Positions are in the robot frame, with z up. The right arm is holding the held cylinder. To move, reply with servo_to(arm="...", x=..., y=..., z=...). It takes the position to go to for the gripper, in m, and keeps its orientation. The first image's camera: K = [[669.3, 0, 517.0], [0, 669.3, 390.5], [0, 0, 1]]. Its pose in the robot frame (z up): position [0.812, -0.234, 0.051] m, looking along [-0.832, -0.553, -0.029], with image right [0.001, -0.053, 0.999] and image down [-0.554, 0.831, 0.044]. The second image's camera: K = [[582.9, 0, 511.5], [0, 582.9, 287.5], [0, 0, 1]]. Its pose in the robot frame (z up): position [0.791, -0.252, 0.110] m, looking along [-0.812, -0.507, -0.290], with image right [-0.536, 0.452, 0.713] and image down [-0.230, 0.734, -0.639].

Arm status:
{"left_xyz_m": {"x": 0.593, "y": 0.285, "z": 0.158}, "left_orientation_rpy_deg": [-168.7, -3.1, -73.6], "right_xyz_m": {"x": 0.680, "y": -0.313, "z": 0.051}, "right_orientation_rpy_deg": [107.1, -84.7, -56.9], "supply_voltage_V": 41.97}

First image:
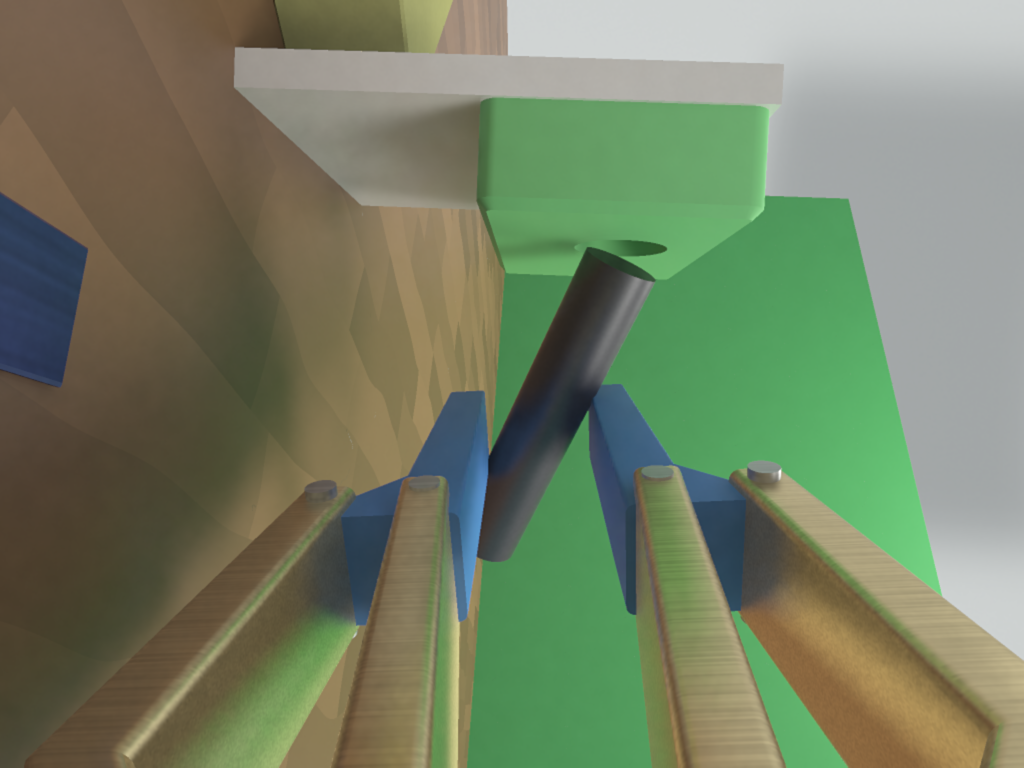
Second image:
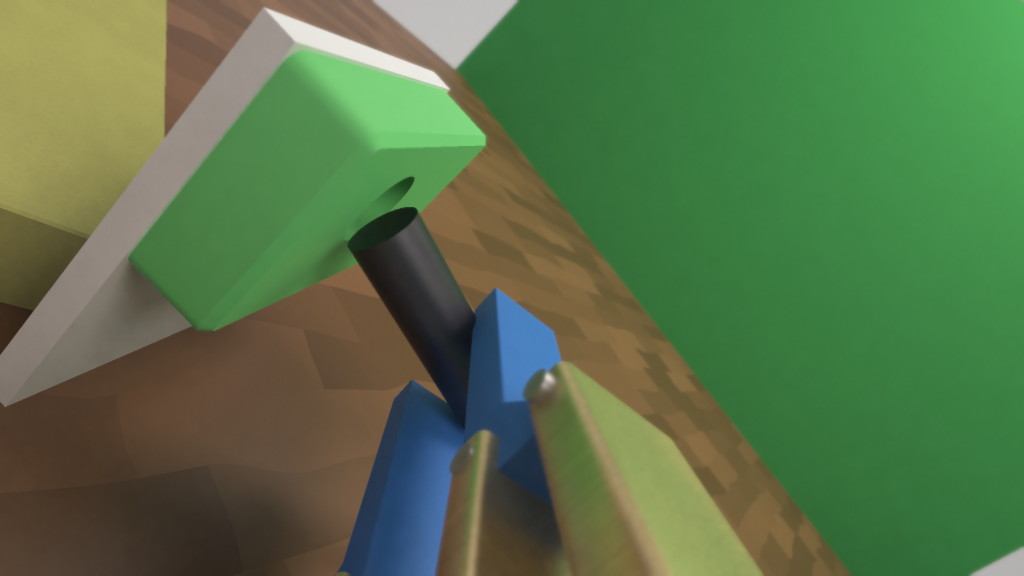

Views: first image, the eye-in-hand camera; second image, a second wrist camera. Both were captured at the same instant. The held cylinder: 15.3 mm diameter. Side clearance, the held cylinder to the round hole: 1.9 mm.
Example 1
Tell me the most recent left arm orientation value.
[-168.7, -3.1, -73.6]

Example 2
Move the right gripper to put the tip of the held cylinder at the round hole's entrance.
servo_to(arm="right", x=0.678, y=-0.319, z=0.051)
